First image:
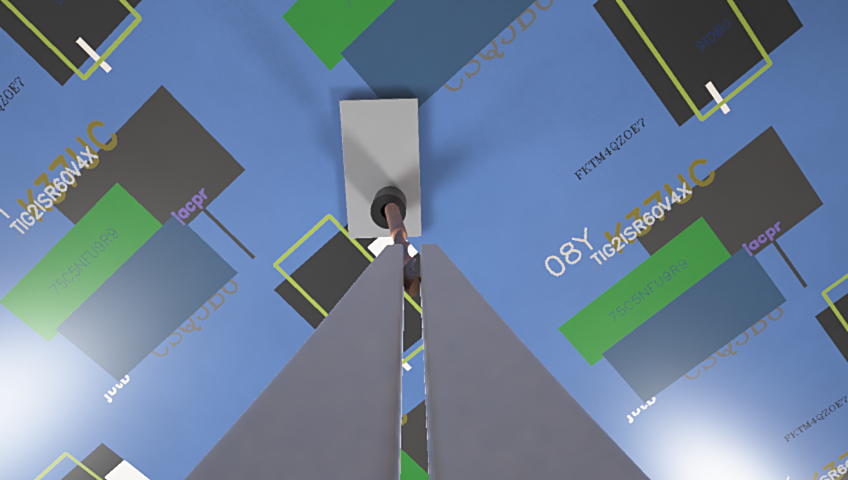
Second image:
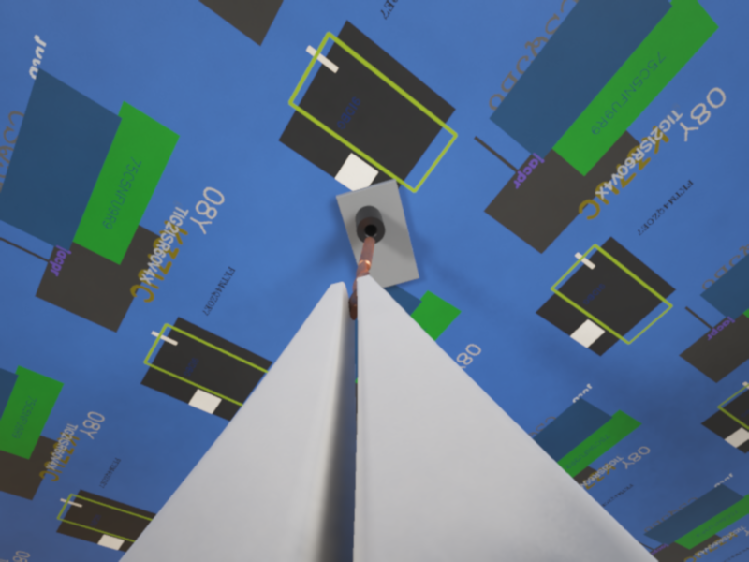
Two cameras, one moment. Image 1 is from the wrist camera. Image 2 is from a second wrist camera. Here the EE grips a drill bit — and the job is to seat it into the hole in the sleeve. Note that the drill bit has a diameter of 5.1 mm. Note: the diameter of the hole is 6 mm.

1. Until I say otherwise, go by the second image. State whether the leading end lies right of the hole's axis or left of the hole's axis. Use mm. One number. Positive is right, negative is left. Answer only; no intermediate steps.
-1.5
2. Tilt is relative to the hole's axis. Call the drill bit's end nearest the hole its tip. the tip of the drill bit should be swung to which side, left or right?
left
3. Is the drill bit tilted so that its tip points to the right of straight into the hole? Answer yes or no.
yes
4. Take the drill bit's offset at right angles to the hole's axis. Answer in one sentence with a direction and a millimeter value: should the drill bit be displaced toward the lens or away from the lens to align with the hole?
It should be displaced 2.6 mm toward the lens.
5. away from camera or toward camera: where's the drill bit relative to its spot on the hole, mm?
away from camera, 2.6 mm
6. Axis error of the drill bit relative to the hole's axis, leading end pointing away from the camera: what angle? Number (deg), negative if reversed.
4
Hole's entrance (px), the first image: [388, 211]
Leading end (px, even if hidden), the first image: [391, 209]
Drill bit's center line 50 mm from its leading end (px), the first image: [406, 259]
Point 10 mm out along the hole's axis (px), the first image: [387, 217]
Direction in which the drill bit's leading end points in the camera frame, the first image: [-0.14, -0.33, 0.93]
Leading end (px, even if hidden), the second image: [369, 241]
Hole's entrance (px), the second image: [370, 230]
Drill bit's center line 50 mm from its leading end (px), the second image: [359, 287]
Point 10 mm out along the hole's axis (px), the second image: [372, 238]
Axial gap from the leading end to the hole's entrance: 7.3 mm
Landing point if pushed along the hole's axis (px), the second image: [368, 236]
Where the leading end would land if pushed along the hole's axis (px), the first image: [392, 205]
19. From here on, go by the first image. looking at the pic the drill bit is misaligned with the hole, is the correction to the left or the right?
to the left
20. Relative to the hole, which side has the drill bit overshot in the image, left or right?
Right
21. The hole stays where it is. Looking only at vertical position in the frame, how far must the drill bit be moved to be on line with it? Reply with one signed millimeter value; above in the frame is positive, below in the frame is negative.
-2.5 mm
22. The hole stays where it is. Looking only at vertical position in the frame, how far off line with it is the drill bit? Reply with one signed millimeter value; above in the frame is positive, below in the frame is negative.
+2.5 mm
